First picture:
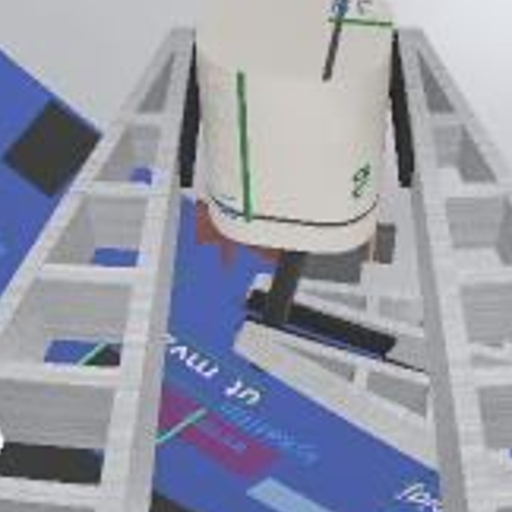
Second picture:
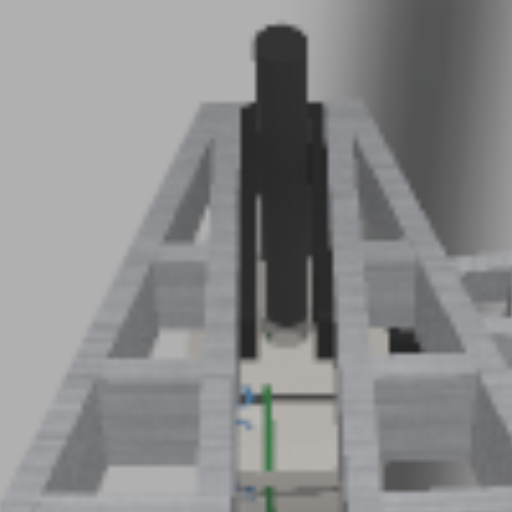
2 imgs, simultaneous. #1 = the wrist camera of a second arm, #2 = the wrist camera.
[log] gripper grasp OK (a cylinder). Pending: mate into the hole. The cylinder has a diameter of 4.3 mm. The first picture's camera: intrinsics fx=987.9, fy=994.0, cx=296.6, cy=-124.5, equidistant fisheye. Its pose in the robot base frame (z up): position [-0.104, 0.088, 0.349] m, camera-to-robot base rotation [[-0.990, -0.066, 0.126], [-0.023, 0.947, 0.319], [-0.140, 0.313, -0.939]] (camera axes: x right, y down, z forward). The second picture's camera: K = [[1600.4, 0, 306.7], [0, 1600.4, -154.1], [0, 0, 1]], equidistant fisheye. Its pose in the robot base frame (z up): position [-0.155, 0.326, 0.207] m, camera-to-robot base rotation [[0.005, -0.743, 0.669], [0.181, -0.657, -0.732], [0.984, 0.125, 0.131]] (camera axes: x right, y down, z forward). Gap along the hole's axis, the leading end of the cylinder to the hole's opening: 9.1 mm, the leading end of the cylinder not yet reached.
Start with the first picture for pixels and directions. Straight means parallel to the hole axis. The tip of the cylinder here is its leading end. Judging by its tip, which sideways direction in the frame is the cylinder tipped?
Right
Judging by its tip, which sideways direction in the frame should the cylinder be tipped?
Left
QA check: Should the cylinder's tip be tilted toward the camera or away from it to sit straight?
The tip should be tilted 2° away from the camera.
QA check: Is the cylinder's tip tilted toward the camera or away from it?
The tip is tilted 2° toward the camera.
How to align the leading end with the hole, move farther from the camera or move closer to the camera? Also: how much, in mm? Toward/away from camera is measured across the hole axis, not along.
0.6 mm farther
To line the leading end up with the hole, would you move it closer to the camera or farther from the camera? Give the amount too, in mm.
0.6 mm farther
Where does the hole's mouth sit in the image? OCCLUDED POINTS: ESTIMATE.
(276, 204)
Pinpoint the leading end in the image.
(295, 245)
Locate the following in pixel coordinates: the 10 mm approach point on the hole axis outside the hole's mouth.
(277, 246)
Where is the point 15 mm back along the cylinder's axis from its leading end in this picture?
(280, 299)
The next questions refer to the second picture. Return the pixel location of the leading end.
(286, 309)
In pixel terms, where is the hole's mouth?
(285, 322)
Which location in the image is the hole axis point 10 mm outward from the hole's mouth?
(285, 278)
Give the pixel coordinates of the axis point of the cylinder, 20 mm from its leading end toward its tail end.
(283, 174)
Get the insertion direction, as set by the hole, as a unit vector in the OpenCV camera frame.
[0.00, 0.67, 0.74]
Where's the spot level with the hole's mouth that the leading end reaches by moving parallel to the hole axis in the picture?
(287, 347)
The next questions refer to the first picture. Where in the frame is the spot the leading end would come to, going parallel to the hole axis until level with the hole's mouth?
(295, 207)
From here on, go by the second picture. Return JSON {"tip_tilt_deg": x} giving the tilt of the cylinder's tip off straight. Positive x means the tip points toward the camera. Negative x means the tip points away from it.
{"tip_tilt_deg": 10}
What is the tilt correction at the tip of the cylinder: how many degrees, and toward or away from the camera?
10° away from the camera
